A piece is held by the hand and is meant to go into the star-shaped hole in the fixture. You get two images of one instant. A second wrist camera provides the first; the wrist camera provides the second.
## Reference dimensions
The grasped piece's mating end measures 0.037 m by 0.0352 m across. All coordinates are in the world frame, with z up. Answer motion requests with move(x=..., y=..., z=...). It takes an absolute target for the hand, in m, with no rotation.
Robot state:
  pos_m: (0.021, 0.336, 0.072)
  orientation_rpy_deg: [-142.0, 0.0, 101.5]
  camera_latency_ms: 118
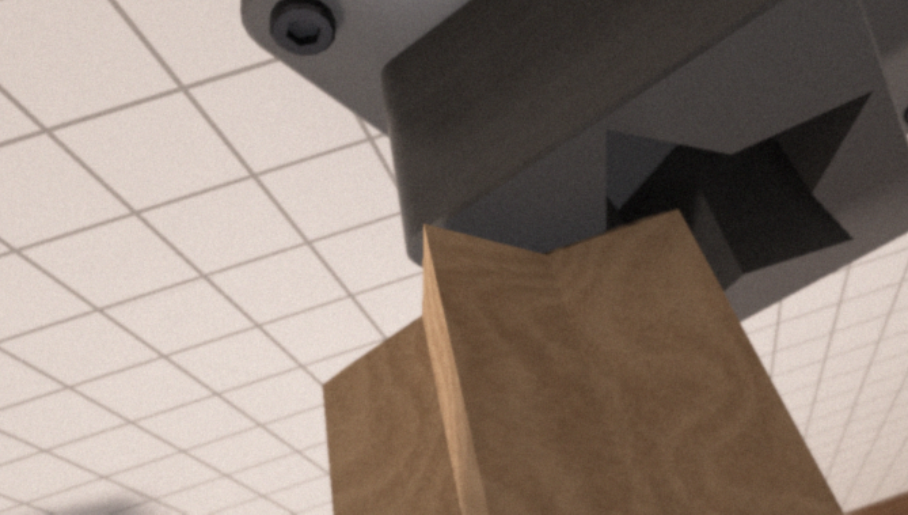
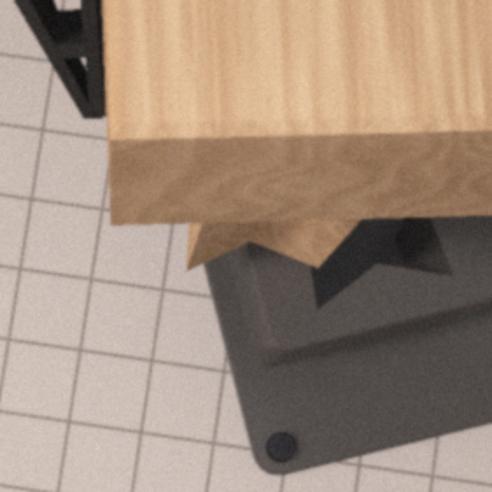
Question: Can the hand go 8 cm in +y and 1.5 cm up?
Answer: move(x=0.021, y=0.416, z=0.087)

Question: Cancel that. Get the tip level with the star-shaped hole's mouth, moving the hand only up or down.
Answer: move(x=0.021, y=0.336, z=0.070)
